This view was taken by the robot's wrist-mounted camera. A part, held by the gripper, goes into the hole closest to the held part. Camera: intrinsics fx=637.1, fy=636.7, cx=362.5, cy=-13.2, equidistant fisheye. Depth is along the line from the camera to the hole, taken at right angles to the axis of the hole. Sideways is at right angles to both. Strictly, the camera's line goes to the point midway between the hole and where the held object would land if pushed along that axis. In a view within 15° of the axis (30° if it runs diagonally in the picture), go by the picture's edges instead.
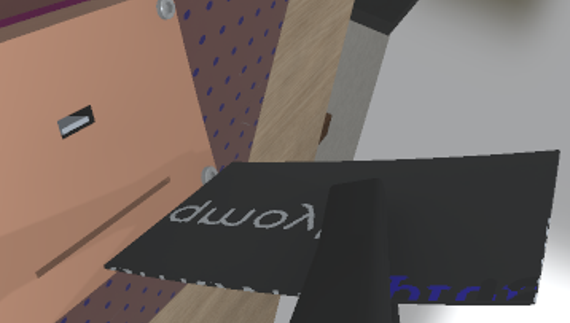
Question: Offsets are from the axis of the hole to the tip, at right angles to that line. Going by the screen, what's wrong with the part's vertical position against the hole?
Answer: It's high
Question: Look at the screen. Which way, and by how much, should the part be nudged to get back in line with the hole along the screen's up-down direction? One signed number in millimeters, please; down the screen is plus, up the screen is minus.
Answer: +5.0 mm
